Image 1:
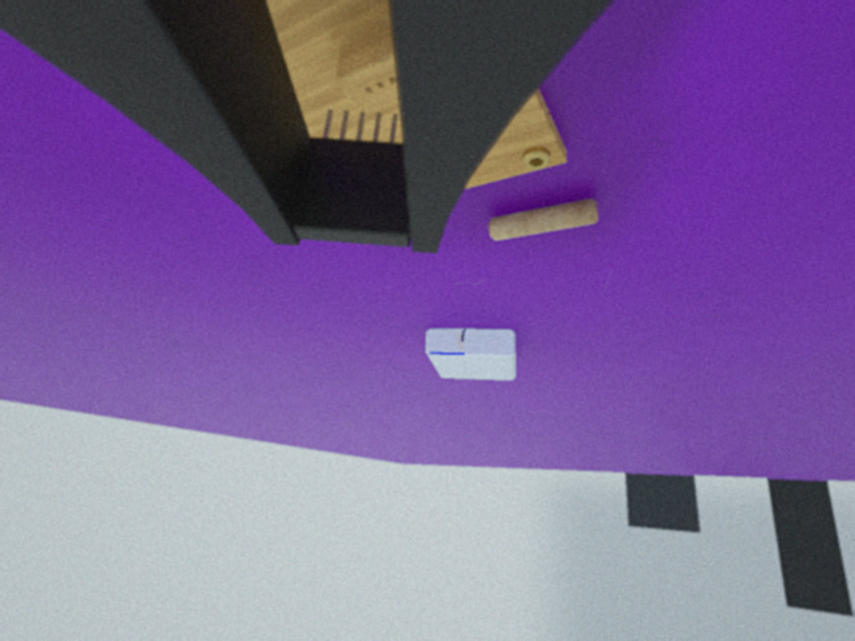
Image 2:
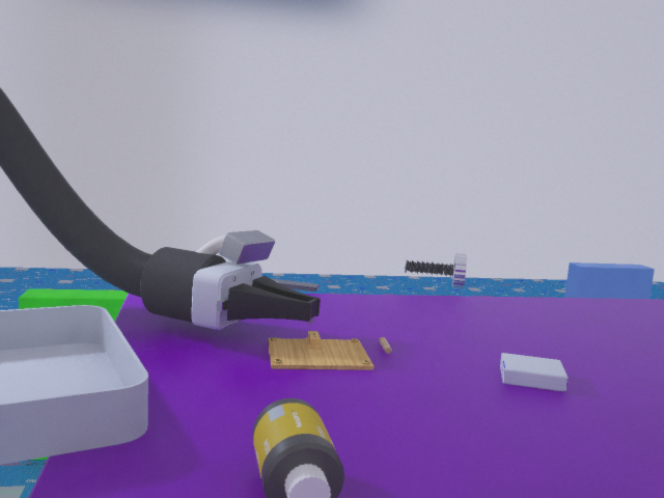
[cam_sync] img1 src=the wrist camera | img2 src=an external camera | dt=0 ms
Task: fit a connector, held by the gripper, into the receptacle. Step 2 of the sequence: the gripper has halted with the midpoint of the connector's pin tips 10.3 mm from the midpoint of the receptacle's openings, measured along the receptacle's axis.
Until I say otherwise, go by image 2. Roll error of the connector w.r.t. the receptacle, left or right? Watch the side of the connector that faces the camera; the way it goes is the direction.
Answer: Left
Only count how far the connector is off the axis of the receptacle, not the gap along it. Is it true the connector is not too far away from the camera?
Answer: Yes
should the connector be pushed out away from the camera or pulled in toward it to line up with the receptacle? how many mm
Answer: pushed out away from the camera, 1.9 mm
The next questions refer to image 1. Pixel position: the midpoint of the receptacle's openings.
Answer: [398, 78]
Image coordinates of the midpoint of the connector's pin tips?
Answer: [371, 113]
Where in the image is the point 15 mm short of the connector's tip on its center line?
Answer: [358, 195]
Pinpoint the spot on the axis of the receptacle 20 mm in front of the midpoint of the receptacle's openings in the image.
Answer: [386, 178]
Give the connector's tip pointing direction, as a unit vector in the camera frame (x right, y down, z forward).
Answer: [0.08, -0.94, 0.34]
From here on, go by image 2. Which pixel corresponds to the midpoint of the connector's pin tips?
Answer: [310, 324]
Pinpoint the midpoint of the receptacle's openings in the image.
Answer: [314, 334]
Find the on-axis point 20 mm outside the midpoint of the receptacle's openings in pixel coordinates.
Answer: [315, 313]
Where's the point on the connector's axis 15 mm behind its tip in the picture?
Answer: [311, 308]
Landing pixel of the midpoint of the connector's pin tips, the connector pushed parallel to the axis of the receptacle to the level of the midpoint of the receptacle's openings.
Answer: [310, 334]
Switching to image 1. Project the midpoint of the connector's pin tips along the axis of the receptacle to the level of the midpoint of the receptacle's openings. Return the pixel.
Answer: [378, 63]
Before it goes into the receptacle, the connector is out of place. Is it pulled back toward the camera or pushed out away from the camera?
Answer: Pulled back
